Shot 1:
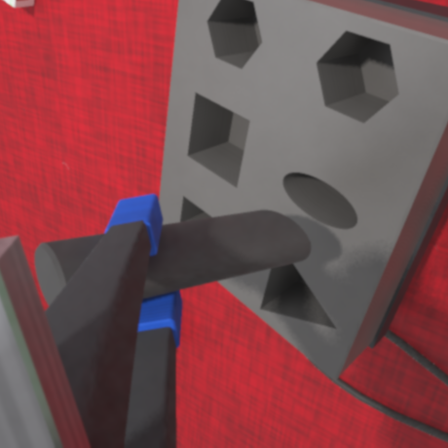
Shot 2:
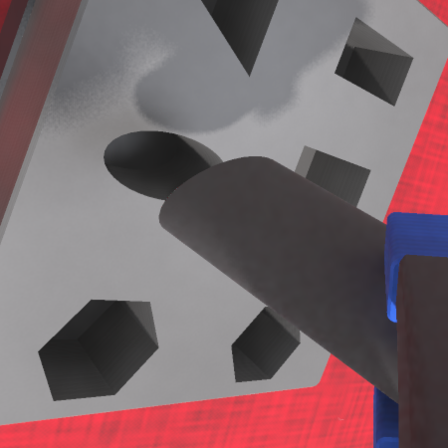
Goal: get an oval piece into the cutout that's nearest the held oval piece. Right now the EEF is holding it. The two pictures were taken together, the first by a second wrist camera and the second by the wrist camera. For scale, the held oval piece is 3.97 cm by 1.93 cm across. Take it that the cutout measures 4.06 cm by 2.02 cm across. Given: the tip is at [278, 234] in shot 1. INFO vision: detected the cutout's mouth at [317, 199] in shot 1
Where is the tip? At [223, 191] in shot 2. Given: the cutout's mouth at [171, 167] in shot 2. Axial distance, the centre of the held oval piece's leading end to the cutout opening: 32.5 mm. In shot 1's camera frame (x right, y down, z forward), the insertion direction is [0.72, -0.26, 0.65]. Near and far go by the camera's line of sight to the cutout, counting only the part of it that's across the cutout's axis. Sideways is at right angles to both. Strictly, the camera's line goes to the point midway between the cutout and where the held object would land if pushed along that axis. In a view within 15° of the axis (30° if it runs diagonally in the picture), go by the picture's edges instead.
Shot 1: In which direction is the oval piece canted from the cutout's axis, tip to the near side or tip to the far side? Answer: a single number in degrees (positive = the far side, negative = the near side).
-4
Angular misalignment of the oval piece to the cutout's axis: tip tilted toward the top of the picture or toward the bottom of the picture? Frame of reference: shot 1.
down
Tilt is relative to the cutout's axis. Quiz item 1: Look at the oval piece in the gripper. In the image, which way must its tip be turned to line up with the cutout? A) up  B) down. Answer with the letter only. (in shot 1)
A
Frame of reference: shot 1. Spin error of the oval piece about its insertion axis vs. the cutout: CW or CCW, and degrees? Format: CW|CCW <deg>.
CCW 22
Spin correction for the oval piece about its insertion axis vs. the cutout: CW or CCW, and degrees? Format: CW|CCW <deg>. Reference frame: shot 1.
CW 22
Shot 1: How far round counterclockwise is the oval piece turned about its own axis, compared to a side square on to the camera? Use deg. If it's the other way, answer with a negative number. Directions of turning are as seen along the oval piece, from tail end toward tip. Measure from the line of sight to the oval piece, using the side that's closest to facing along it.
-22
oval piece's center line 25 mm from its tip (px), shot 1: [227, 244]
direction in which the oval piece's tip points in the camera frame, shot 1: [0.85, -0.06, 0.52]
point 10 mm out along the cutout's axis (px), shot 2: [187, 177]
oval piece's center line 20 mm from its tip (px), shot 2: [281, 229]
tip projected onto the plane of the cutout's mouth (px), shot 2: [164, 156]
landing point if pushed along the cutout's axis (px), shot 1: [322, 208]
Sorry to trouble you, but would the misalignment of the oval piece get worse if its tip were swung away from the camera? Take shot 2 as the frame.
No
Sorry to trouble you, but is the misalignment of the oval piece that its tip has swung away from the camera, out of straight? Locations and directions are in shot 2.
No
